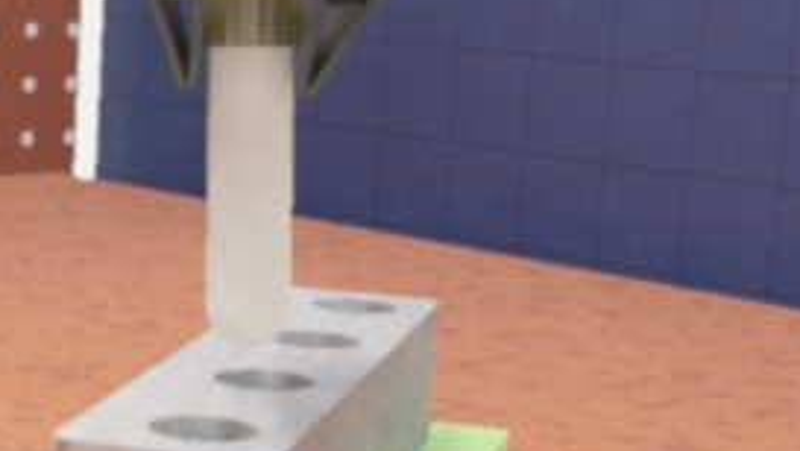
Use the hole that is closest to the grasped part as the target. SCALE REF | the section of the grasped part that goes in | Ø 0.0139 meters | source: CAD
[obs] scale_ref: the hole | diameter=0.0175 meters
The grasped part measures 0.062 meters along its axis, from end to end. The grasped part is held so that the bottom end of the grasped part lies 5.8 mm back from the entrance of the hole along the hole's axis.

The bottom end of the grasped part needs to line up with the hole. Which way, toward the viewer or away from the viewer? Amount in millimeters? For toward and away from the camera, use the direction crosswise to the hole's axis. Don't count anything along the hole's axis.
Unclear from this view: somewhere between 2.0 mm toward and 9.0 mm away. I'd look again from closer, or from another side.

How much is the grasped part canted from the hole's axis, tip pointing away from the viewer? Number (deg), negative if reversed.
-4

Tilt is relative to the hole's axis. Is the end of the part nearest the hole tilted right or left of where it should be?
right

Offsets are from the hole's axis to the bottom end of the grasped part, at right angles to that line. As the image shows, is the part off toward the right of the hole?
No

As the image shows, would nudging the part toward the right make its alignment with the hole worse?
No

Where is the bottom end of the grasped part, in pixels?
[247, 346]

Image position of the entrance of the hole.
[264, 380]

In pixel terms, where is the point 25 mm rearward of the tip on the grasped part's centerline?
[249, 199]

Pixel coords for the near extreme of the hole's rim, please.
[263, 390]

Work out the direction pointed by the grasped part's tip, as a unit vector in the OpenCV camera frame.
[0.00, 0.99, 0.10]

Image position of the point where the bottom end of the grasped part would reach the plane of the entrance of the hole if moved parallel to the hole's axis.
[245, 380]

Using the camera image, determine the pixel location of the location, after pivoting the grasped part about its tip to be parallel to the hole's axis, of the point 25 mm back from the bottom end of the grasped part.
[255, 200]
